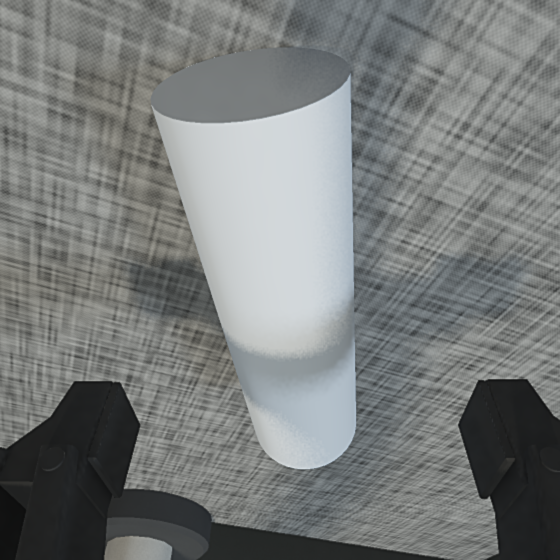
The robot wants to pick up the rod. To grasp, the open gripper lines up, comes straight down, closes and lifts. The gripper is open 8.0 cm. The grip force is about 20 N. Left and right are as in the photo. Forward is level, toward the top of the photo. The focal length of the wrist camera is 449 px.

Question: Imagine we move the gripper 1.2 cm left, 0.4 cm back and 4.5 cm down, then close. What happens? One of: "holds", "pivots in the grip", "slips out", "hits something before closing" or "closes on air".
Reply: holds
